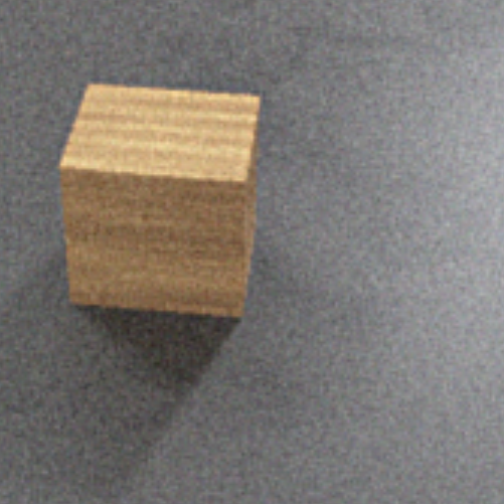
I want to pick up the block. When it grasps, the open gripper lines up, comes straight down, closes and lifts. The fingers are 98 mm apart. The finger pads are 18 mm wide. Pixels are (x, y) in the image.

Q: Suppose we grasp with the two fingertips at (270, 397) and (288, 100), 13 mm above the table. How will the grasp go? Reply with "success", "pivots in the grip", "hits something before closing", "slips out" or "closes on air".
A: success
